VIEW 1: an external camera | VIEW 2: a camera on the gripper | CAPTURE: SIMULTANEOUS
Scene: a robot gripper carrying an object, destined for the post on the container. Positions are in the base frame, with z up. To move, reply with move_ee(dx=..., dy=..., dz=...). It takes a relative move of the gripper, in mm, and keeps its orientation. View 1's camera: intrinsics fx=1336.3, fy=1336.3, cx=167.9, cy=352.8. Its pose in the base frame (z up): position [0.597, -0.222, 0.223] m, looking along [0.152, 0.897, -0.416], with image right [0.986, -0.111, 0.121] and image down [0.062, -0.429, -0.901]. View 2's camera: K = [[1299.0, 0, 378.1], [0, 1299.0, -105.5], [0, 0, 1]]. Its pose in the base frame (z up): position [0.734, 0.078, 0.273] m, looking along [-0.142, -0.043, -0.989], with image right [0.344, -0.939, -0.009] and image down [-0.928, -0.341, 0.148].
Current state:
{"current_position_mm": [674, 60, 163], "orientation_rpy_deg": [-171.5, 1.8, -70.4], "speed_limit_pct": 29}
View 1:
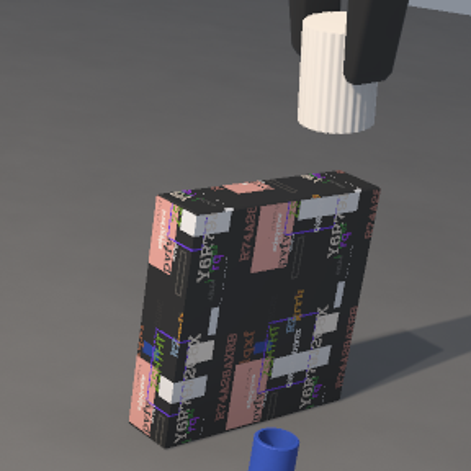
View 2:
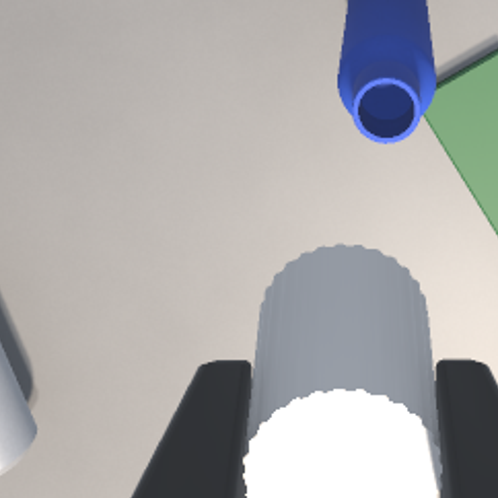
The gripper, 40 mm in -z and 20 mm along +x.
move_ee(dx=20, dy=0, dz=-40)
